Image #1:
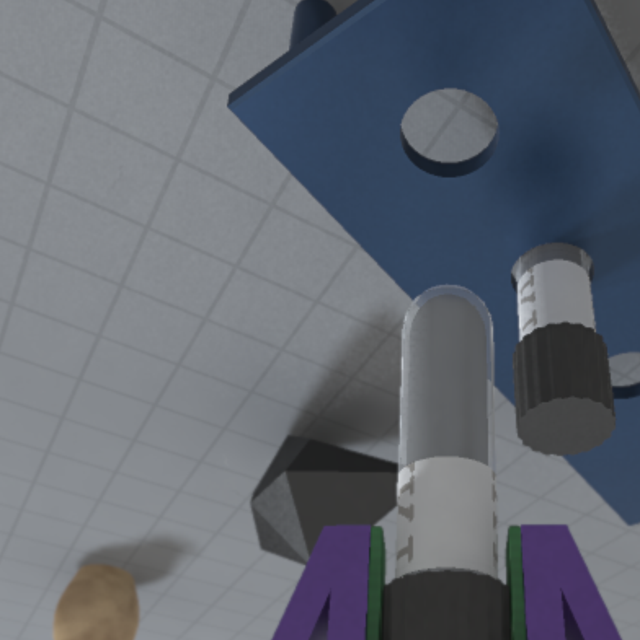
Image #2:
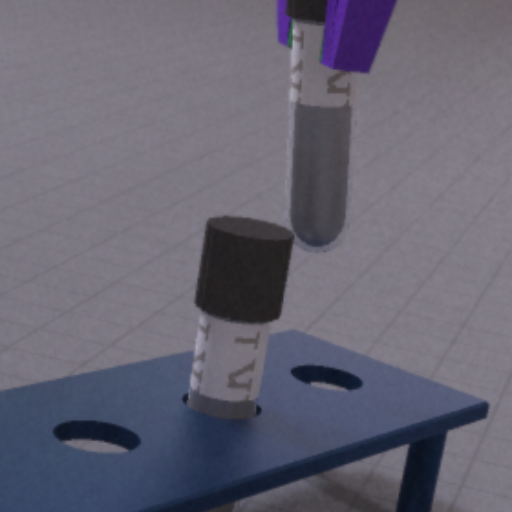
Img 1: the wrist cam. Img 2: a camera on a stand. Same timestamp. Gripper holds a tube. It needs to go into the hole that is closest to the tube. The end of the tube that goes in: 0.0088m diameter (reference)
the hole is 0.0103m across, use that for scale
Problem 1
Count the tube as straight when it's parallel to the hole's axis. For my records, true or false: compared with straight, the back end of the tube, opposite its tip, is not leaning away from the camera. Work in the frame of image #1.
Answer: False
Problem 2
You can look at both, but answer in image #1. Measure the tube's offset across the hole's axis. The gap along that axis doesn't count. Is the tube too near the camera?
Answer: No
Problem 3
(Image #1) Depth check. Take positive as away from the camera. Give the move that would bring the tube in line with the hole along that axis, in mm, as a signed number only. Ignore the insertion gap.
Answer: -4.8
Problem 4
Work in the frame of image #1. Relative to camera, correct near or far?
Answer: Near
